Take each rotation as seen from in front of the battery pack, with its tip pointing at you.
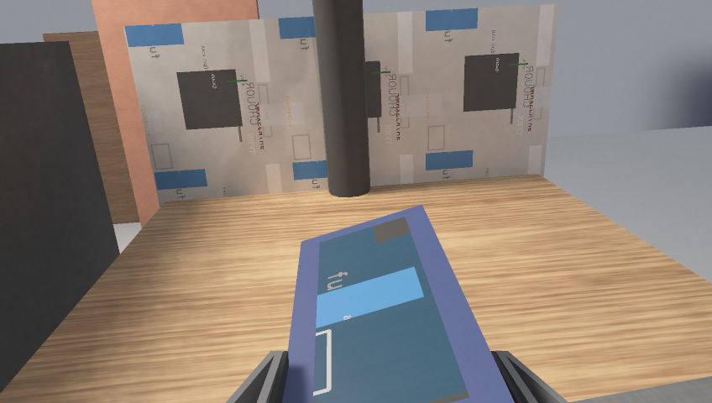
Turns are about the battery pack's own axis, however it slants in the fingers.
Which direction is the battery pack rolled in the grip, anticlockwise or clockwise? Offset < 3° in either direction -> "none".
Clockwise
